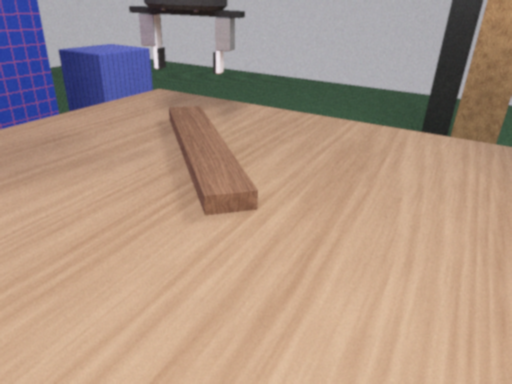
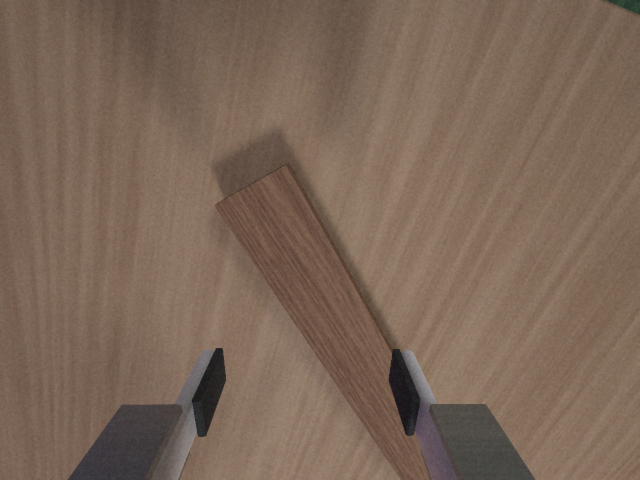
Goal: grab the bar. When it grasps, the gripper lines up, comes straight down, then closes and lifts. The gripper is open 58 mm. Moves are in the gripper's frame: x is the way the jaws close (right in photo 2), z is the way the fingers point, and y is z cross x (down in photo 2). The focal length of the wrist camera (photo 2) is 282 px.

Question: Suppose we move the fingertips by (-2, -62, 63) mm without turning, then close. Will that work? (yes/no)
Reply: no

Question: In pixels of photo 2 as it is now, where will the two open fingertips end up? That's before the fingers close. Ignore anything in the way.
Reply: (247, 164) and (366, 167)
